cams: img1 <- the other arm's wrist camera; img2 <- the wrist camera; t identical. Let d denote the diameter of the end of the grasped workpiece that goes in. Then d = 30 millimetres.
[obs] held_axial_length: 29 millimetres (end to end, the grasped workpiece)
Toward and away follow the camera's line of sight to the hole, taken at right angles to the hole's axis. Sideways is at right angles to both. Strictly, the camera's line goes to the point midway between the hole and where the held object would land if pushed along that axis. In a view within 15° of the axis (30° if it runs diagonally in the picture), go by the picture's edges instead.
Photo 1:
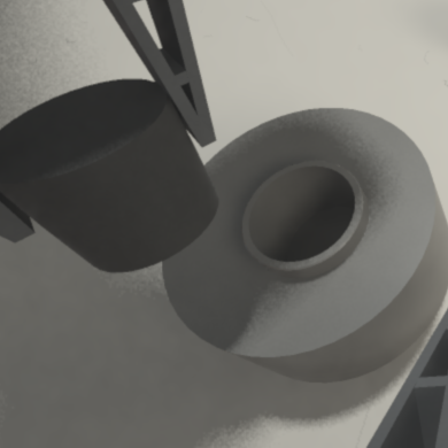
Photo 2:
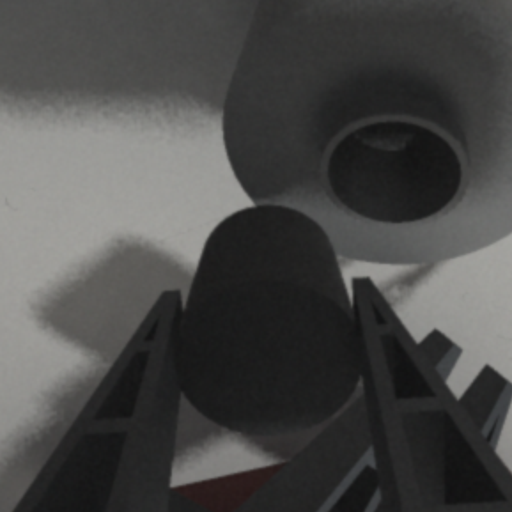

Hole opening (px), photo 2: (393, 174)
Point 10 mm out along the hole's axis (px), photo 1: (289, 195)
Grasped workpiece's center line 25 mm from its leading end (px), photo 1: (88, 138)
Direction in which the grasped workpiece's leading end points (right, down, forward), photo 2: [-0.01, -0.33, 0.94]
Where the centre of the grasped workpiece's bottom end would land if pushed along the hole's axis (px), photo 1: (222, 268)
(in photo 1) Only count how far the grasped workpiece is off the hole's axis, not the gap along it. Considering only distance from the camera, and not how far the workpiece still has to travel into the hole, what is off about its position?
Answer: It is too far from the camera
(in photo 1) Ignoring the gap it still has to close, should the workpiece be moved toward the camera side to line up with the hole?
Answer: Yes
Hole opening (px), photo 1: (302, 211)
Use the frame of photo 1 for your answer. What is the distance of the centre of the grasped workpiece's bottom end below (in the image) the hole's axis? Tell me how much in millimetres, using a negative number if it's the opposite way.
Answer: +24.8
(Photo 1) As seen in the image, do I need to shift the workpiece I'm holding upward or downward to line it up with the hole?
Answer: upward
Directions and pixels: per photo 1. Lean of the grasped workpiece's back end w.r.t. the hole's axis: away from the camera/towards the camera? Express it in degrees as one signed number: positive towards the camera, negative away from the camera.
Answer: -12.3
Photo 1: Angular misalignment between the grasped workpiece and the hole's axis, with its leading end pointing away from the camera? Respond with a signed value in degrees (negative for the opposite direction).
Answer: -12.3
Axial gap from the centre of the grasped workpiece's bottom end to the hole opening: 30.8 mm
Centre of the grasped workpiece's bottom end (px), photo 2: (268, 264)
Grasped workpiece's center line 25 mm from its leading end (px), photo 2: (268, 347)
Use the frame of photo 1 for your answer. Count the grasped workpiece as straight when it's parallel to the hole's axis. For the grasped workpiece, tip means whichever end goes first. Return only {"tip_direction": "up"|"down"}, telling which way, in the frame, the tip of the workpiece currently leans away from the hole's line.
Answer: {"tip_direction": "down"}
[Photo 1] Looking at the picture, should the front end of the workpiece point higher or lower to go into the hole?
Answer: higher
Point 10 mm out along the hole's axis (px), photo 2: (393, 203)
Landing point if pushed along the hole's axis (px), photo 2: (287, 167)
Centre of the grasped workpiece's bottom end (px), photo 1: (155, 222)
